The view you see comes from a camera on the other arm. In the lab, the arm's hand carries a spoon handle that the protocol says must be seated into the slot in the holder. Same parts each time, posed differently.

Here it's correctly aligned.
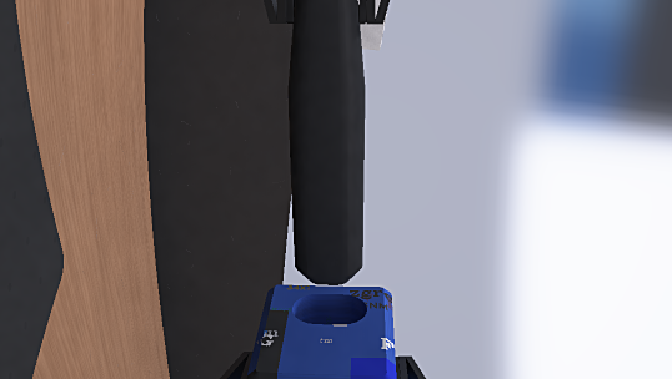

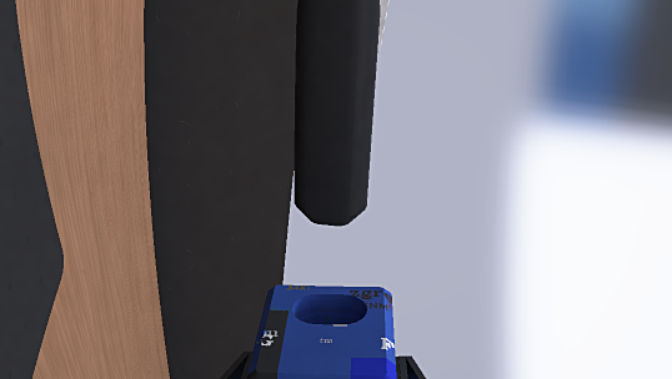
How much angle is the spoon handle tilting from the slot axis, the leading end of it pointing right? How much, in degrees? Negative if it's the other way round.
-2.3
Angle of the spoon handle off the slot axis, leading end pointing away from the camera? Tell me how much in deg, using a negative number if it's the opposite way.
4.0
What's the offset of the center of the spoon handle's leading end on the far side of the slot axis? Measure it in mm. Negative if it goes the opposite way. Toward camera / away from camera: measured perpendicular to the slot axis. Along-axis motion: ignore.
-1.7
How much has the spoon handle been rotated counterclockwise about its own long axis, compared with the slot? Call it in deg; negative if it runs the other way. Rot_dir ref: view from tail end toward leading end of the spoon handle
-4.6
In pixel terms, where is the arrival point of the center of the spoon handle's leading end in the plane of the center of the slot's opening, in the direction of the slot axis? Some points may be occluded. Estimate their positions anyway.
(331, 312)
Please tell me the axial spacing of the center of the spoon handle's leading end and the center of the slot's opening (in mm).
26.5 mm

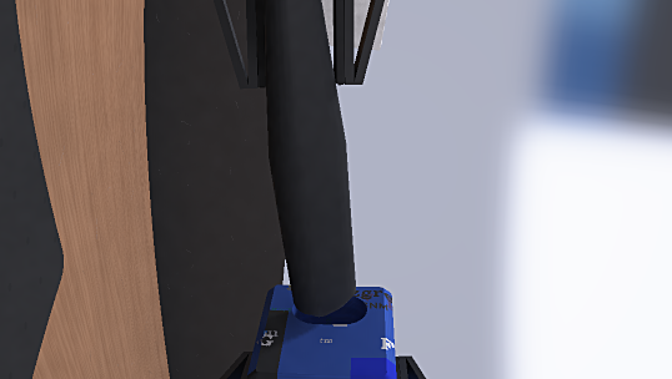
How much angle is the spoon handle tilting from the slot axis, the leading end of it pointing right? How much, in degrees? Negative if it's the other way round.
3.7
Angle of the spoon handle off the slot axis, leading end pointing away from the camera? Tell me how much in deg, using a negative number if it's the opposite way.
12.6
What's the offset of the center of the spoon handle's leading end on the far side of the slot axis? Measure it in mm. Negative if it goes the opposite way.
0.4
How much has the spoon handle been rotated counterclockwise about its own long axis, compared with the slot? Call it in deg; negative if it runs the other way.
34.0
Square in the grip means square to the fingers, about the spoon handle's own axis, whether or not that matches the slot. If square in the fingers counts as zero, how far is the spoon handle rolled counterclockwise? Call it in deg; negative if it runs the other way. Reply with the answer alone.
25.3
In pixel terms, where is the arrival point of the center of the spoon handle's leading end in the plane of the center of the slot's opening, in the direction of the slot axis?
(326, 308)
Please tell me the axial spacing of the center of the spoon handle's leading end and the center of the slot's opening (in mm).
1.1 mm

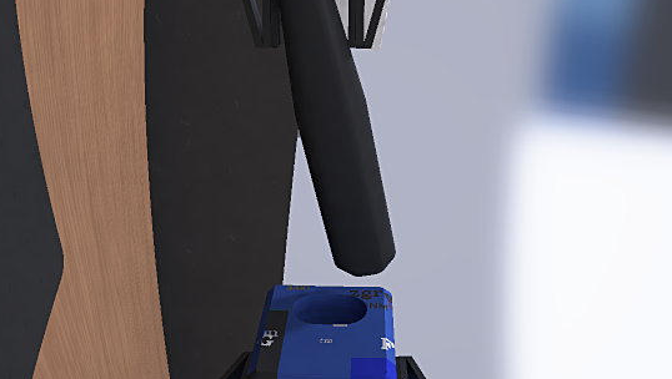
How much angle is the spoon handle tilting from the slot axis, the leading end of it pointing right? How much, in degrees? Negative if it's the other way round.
11.3
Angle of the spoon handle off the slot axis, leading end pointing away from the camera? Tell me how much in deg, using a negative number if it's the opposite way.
6.2
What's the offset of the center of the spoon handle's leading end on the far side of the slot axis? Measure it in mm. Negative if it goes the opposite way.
11.3
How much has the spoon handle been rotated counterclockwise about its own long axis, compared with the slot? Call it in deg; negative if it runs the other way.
0.0
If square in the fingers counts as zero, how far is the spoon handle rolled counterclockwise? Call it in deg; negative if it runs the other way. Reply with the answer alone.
0.6
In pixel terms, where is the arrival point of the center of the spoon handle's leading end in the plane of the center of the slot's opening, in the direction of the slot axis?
(367, 283)
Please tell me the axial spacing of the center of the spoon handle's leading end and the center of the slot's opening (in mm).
4.9 mm

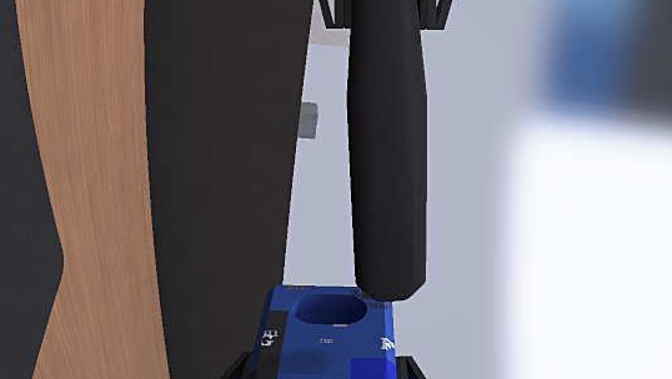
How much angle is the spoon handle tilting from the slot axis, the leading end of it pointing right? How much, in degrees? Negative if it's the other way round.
2.8
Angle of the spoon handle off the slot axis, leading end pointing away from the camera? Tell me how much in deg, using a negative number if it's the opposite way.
-1.6
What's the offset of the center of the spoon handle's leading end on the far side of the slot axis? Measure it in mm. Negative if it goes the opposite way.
-6.4
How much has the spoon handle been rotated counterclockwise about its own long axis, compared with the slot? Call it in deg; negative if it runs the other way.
3.9
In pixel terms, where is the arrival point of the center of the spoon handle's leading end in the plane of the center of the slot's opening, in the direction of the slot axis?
(389, 325)
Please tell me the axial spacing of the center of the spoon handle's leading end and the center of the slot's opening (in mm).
9.3 mm

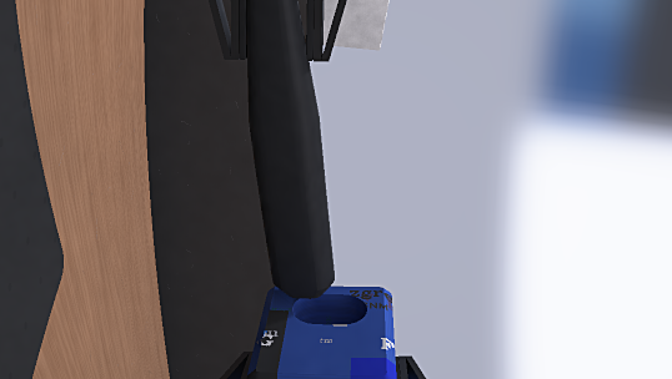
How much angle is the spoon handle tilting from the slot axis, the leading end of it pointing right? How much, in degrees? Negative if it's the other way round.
4.2
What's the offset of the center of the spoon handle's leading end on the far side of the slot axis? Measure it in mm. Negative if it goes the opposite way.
7.1
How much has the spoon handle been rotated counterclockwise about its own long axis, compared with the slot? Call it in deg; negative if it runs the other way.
-7.7
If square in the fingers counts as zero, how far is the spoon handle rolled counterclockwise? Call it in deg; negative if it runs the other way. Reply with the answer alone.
-7.7
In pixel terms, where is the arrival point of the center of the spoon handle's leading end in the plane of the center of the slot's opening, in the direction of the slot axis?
(305, 293)
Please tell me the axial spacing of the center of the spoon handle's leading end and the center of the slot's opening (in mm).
0.5 mm

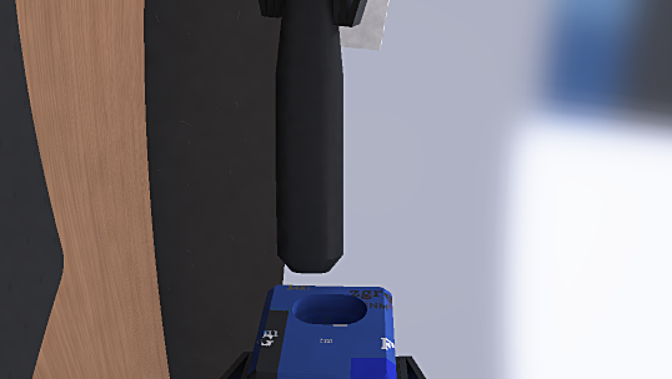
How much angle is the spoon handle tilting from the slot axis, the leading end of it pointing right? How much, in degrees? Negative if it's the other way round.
-0.9
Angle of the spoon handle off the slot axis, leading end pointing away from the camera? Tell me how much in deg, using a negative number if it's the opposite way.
-16.8
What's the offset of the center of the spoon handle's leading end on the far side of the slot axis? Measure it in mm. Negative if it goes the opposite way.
3.3
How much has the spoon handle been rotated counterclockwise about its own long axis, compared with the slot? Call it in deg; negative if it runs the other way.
-0.1
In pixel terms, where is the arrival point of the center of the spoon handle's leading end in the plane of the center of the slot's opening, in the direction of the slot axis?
(311, 301)
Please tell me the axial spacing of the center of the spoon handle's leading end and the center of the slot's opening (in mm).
9.6 mm
